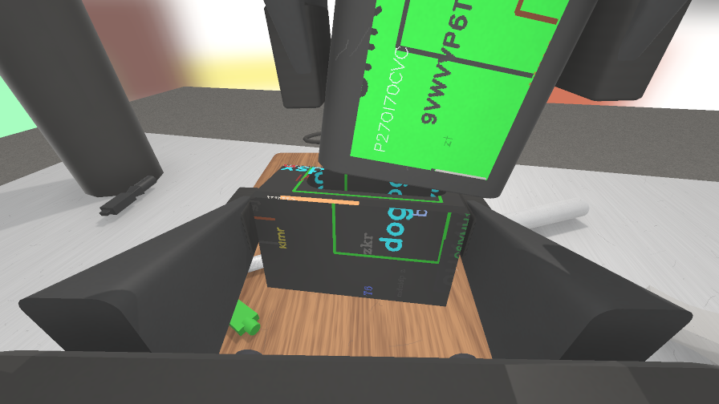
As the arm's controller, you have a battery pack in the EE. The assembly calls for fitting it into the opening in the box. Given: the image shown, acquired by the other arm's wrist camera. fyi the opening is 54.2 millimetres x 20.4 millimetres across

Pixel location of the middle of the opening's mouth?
(375, 181)
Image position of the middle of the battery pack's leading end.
(409, 174)
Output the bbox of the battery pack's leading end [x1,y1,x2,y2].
[320, 153, 496, 198]
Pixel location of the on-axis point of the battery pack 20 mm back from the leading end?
(431, 97)
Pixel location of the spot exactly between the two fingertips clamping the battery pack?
(442, 95)
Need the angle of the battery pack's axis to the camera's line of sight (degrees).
70
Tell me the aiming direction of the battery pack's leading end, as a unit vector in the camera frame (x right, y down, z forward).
[-0.18, 0.86, 0.48]
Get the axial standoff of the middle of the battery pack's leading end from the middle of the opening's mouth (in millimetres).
14.6
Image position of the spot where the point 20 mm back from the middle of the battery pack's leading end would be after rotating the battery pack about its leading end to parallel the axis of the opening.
(418, 96)
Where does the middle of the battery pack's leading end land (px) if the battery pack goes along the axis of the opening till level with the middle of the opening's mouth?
(403, 219)
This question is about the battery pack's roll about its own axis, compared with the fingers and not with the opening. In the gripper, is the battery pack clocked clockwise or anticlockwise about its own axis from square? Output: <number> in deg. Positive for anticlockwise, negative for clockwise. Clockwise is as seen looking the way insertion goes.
6
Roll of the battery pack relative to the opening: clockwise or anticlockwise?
Anticlockwise
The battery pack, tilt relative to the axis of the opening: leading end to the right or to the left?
Left
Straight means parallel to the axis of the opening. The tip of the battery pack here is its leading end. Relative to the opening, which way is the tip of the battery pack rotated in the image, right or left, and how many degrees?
Left, 9 degrees
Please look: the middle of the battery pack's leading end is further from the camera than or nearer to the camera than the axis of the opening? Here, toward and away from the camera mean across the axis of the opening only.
Nearer
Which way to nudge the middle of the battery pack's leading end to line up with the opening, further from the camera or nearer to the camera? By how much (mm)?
26.4 mm further
